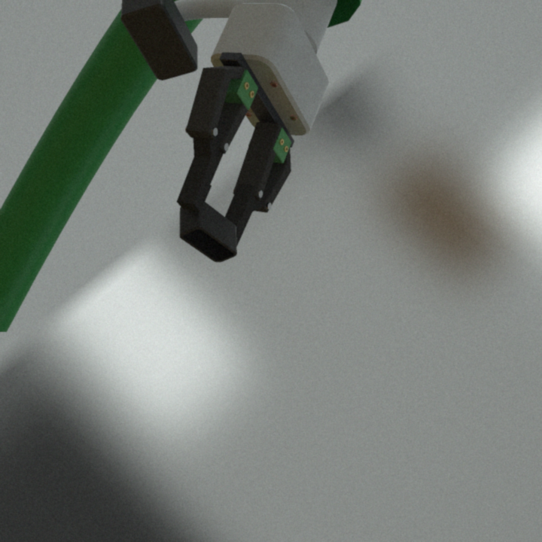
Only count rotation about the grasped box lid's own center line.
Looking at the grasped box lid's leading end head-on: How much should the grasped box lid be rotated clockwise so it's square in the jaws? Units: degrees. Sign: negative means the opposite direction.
12

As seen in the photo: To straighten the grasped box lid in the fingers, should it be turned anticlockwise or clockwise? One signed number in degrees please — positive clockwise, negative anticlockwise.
12
